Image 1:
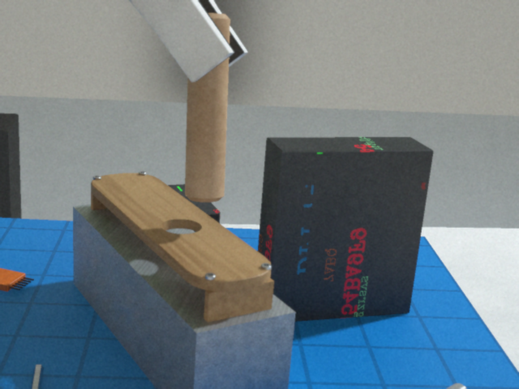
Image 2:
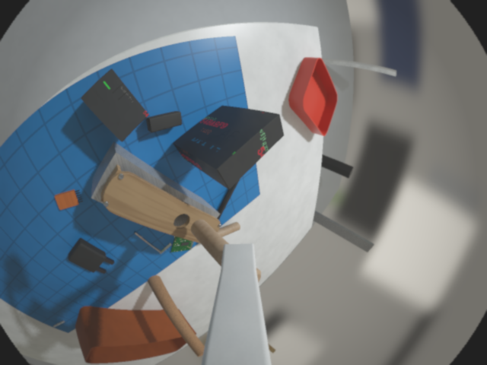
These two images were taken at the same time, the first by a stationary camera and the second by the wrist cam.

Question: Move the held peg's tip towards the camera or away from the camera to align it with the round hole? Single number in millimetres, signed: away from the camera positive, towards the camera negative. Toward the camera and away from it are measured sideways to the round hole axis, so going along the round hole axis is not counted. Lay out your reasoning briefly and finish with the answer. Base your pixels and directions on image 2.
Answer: Image 2: tip at x=198, y=226, round hole at x=181, y=221
Image 1: tip at x=204, y=199, round hole at x=181, y=226
Let g be the gap along the axis, d the offset away from image 2's camera, and s the offset to the right in image 2
s ≈ 8.8 mm
In image 2 it looks 12.8 mm out along the axis: 0.7 g + 0.71 d - 0.03 s = 12.8
In image 1 it looks 11.8 mm out along the axis: 0.93 g - 0.36 d + 0.03 s = 11.8
Solving: g = 14.1 mm, d = 4.5 mm
Final answer: -4.5
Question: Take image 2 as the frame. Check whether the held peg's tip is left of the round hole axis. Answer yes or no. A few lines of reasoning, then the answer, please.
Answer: Tip at x=198, y=226, round hole at x=181, y=221
Gap along the axis ≈ 14.1 mm
Pushed straight in, it lands at x=190, y=218
Its miss has a component of 8.9 px right
Scale that way ≈ 1.01 px/mm
Offset = 8.9 / 1.01 = 8.8 mm
Final answer: No
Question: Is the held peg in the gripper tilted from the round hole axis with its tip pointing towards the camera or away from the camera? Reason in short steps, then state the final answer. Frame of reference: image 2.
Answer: Tip at x=198, y=226
30 mm back along its center line: x=214, y=244
If it were straight, that would be at x=216, y=246
The difference has a component of 3.0 px towards the camera
At about 0.66 px/mm, that's 3.0 / 0.66 = 4.5 mm
Its rear end leans asin(4.5 / 30) = 9° that way, so its tip points away from the camera
Final answer: Away
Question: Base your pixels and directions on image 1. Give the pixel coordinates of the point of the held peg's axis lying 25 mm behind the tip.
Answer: x=206, y=140
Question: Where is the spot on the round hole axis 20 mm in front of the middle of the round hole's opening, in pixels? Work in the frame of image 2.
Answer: x=191, y=234
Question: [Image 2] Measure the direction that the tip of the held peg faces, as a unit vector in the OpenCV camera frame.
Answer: [-0.61, -0.29, 0.73]
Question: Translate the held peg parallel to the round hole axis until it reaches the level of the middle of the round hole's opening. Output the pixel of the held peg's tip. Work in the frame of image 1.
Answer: x=202, y=230
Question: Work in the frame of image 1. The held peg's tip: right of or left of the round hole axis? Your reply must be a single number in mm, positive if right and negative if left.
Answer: 9.2
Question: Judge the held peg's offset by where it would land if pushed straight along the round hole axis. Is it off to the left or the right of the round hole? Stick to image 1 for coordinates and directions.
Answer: right
